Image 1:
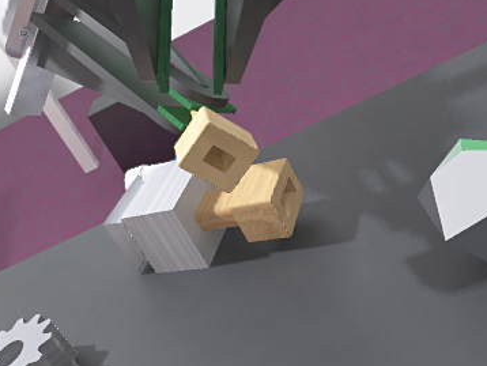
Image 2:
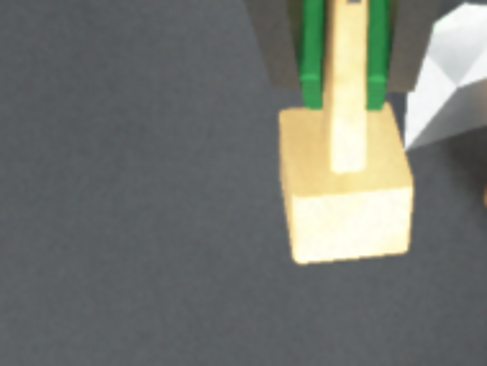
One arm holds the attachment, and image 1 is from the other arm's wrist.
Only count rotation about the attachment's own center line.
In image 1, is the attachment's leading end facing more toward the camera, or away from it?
Toward

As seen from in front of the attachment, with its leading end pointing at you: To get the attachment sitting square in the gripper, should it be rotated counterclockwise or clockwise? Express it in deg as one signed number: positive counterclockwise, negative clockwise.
+10.3

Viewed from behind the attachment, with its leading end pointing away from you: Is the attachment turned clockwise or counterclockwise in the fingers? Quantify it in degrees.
10.3° counterclockwise
